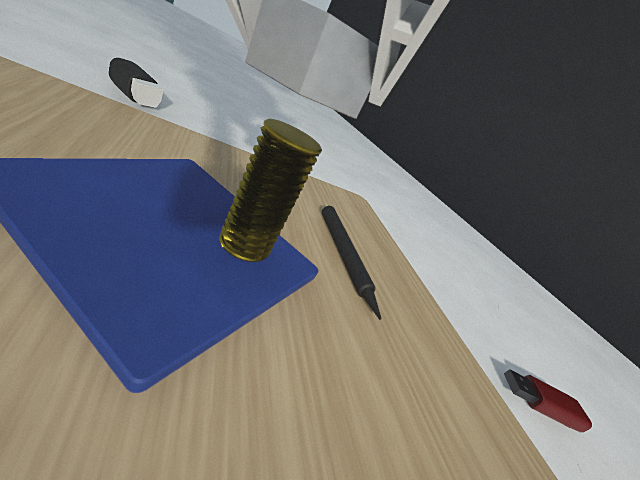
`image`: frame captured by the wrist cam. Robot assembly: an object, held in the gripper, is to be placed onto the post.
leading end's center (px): (305, 89)
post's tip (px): (294, 134)
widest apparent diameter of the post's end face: 61 px
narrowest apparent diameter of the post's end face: 14 px
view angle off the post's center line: 77 degrees
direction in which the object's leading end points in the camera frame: [-0.42, 0.78, 0.47]

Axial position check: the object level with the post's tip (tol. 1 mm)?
no
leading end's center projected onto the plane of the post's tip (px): (288, 128)

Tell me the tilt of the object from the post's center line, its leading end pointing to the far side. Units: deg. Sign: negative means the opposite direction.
0

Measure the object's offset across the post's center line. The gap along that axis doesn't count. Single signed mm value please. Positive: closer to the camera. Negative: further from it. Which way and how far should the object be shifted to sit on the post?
4.0

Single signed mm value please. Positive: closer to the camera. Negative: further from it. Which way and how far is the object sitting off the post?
-4.0

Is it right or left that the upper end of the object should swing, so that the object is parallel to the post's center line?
right

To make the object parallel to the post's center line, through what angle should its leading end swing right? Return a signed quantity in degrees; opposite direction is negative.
-2

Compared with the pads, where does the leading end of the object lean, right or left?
left
